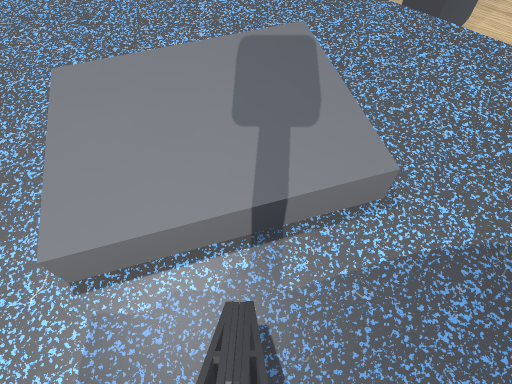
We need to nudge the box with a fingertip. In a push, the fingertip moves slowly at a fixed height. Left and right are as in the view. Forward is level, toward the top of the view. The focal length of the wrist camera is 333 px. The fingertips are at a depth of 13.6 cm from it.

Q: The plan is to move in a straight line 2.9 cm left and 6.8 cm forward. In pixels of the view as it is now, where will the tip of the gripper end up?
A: [187, 181]

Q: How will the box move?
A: It slides, and turns clockwise by about 10° (seen from above).

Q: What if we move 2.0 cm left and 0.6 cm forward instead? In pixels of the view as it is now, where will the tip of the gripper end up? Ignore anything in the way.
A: [193, 302]

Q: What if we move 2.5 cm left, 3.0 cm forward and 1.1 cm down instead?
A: [191, 259]

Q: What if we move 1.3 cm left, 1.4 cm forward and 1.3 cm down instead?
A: [214, 293]
